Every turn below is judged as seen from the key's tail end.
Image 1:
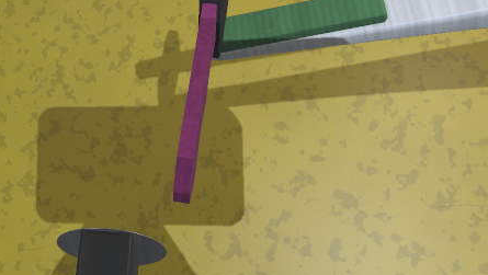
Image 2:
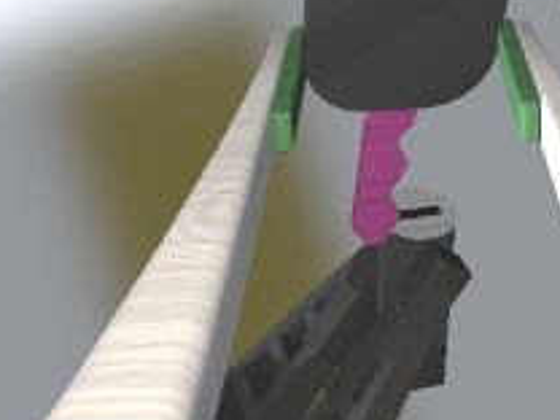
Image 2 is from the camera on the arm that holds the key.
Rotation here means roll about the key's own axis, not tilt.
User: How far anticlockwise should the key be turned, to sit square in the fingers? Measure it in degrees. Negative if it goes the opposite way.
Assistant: -14.1

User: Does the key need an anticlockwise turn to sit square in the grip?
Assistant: no
